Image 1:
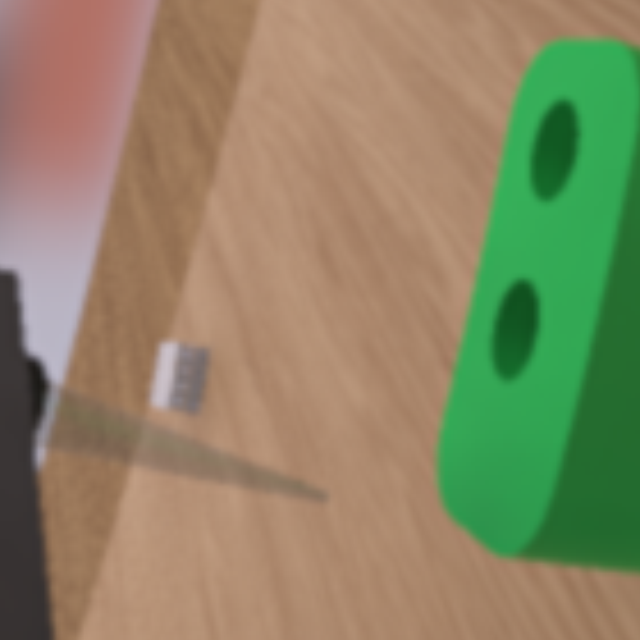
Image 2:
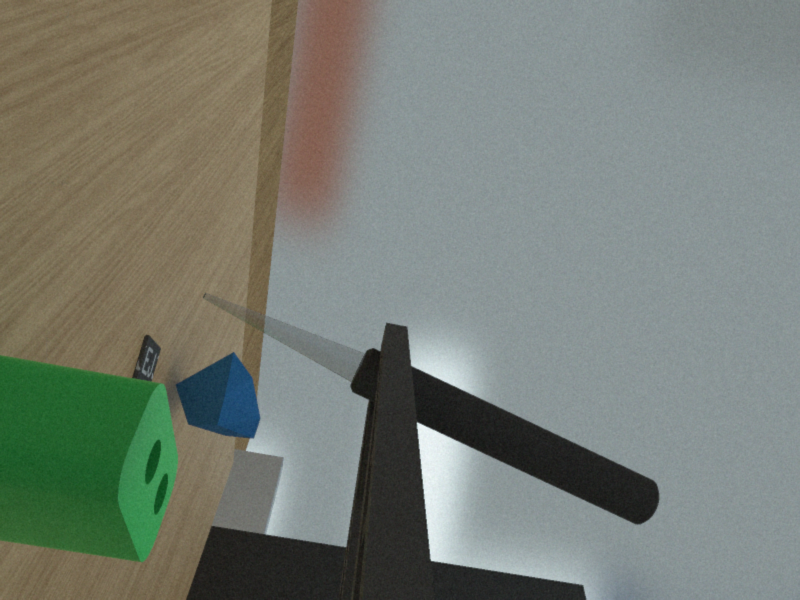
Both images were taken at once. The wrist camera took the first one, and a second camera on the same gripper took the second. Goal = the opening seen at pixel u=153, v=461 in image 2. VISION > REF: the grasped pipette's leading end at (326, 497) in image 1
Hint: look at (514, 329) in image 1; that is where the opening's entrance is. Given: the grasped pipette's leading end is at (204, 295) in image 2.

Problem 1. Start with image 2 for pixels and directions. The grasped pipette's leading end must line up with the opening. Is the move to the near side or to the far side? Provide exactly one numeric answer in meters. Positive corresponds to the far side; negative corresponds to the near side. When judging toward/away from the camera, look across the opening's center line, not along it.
0.007
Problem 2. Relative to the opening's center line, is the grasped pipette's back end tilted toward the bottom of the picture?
yes
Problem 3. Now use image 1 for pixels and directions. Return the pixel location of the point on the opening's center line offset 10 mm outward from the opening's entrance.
(417, 311)
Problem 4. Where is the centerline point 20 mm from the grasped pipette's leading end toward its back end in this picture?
(174, 453)
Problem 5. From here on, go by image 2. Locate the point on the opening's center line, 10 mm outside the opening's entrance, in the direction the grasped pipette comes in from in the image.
(199, 469)
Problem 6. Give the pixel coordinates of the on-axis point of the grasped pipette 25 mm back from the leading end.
(309, 344)
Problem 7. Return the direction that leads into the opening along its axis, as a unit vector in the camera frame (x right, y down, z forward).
[-0.98, -0.19, -0.08]
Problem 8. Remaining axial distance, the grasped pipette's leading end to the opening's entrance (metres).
0.004 m
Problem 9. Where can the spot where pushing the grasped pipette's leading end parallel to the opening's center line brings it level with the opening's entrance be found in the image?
(184, 291)
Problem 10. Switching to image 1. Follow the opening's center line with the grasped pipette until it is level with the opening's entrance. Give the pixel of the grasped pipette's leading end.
(361, 502)
